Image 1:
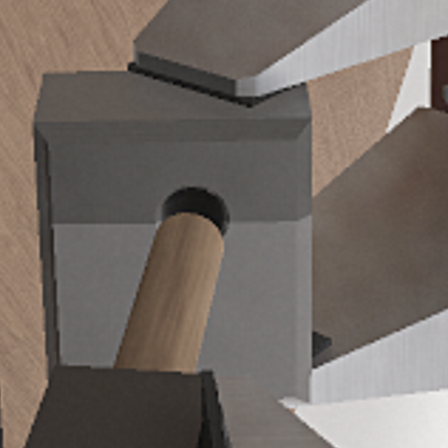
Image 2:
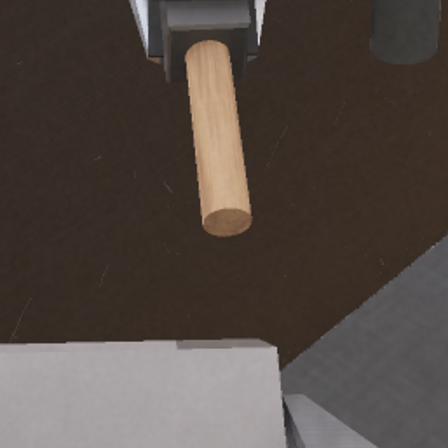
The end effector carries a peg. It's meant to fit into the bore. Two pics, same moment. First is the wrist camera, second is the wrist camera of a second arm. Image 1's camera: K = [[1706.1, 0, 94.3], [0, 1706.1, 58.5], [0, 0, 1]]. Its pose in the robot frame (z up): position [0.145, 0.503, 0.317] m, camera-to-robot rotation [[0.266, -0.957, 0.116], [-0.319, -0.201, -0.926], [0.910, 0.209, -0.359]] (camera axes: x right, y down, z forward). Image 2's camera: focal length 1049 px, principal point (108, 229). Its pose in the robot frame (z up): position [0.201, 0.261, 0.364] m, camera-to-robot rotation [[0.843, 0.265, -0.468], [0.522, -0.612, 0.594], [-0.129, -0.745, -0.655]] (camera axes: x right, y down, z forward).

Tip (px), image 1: (188, 244)
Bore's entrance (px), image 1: (192, 218)
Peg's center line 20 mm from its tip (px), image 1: (156, 360)
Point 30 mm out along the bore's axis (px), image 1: (191, 369)
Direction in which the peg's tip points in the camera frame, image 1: [0.18, -0.37, 0.91]
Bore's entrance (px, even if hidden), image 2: (176, 373)
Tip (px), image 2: (227, 222)
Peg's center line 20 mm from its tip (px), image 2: (213, 107)
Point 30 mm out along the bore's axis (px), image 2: (166, 162)
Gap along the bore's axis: 20.7 mm
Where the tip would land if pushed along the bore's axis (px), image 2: (238, 372)
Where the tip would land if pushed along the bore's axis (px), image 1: (189, 152)
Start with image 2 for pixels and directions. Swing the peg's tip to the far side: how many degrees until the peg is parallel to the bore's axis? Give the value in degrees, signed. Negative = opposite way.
7
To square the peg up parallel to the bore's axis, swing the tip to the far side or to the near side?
Far side
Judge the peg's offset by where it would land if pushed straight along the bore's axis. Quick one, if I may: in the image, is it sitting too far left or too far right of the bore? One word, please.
right
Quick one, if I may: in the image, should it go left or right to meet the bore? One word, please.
left
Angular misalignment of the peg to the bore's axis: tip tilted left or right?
Right
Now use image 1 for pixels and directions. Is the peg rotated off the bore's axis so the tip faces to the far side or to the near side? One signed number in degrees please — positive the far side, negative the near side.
-1
